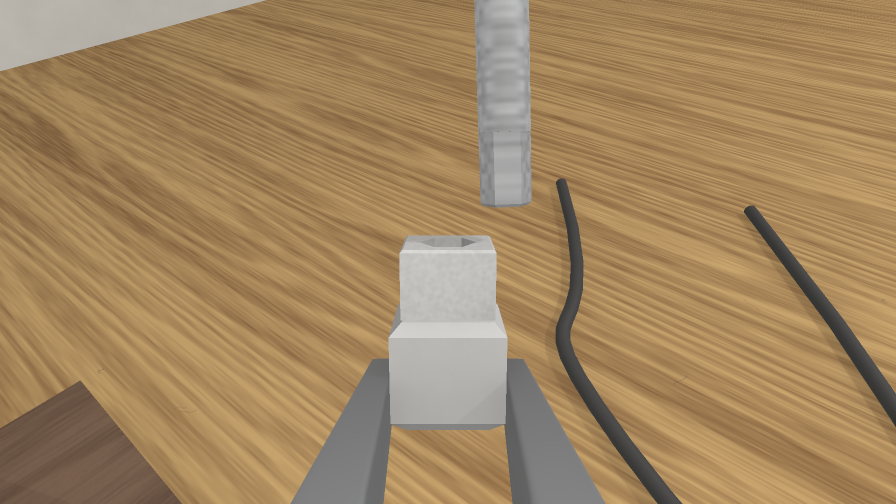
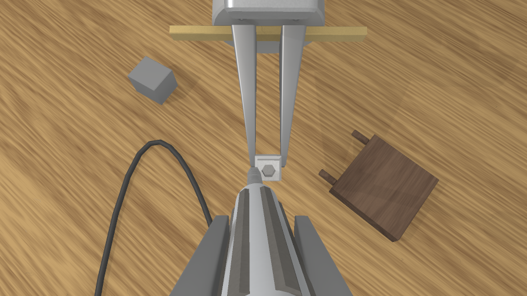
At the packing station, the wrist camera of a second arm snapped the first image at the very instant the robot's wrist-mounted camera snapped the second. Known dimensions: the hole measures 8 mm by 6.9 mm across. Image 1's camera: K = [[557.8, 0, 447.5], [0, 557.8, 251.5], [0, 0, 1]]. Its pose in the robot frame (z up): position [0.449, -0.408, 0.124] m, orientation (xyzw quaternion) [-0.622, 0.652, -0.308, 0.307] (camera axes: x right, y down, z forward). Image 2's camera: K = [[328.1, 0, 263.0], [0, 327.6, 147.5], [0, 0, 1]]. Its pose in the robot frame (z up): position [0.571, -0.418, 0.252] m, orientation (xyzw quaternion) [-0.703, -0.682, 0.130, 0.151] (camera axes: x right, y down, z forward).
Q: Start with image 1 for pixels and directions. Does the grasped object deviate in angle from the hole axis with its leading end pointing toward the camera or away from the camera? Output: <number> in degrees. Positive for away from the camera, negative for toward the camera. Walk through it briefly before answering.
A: Leading end at (506, 205)
20 mm back along its center line: (502, 55)
If it were straight, that would be at (509, 55)
The difference has a component of 0.7 px away from the camera
At about 1.12 px/mm, that's 0.7 / 1.12 = 0.6 mm
Its rear end leans asin(0.6 / 20) = 2° that way, so its leading end points toward the camera
So: -2
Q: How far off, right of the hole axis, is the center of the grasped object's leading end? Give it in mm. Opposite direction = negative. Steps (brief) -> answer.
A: Leading end at (506, 205), hole at (447, 242)
Gap along the axis ≈ 5.2 mm
Pushed straight in, it lands at (505, 241)
Its miss has a component of 57.4 px right
Scale that way ≈ 7.08 px/mm
Offset = 57.4 / 7.08 = 8.1 mm
So: +8.1
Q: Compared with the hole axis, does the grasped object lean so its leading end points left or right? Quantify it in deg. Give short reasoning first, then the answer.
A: Leading end at (506, 205)
20 mm back along its center line: (502, 55)
If it were straight, that would be at (509, 55)
The difference has a component of 6.5 px left
At about 7.55 px/mm, that's 6.5 / 7.55 = 0.9 mm
Its rear end leans asin(0.9 / 20) = 3° that way, so its leading end points right
So: 3° right
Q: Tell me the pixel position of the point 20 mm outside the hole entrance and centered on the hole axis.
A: (447, 95)
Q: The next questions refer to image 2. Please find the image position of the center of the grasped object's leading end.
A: (253, 172)
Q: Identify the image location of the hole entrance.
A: (268, 170)
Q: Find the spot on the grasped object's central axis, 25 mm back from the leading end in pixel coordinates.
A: (254, 181)
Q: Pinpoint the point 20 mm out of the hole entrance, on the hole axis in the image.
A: (269, 176)
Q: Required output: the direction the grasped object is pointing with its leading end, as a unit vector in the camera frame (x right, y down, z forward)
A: [-0.04, -0.10, 0.99]
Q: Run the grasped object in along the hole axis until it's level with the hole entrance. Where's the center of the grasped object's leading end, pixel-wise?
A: (254, 171)
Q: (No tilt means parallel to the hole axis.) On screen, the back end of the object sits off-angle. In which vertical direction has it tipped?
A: Down
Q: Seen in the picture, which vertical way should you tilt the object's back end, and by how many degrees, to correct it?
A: Up, 2°
